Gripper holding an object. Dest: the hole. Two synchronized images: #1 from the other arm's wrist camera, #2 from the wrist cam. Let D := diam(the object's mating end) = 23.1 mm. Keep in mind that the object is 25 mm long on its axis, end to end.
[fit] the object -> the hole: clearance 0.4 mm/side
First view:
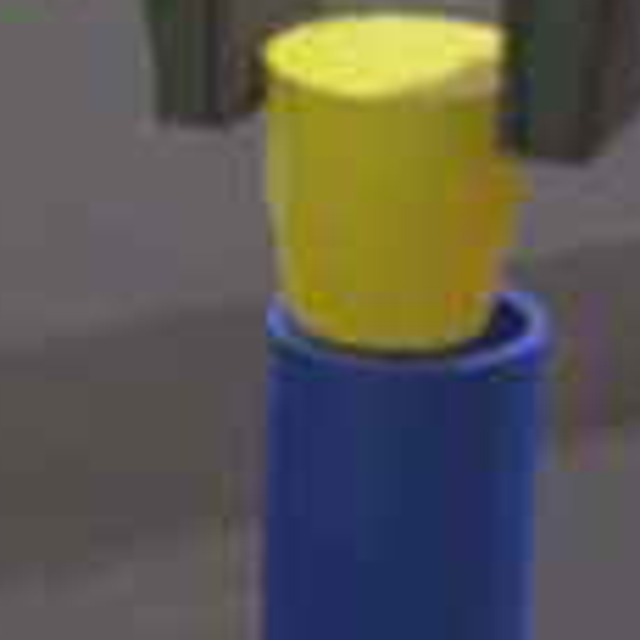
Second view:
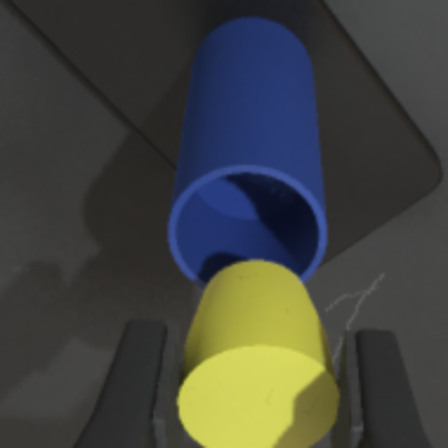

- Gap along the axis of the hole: 4.4 mm
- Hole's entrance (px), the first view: (405, 317)
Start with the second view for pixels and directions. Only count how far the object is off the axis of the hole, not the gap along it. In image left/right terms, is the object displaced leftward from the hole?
No
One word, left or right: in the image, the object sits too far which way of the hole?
right
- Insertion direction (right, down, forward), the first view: [0.06, 0.93, 0.37]
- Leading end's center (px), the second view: (255, 304)
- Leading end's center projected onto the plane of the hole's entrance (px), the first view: (384, 355)
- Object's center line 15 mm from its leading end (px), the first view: (397, 160)
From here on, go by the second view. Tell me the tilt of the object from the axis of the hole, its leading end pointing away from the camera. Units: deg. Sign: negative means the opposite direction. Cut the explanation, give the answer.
-1
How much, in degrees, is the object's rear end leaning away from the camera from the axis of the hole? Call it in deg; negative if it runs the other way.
1
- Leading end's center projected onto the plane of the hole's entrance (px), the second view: (255, 288)
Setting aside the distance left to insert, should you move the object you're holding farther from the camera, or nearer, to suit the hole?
Nearer
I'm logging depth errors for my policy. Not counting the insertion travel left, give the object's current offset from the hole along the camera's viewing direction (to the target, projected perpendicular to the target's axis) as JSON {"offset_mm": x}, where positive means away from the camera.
{"offset_mm": 10.3}
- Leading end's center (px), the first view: (386, 311)
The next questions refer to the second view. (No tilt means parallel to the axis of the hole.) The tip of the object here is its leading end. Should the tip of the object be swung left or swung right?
It should be swung right.
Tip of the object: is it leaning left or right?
Left.
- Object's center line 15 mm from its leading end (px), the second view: (257, 363)
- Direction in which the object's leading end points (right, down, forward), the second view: [-0.05, -0.73, 0.69]
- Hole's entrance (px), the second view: (247, 237)
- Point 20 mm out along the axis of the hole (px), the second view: (245, 312)
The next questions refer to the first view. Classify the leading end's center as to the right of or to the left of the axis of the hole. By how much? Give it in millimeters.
1.8 mm left
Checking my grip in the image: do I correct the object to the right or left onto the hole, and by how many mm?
Right, 1.8 mm
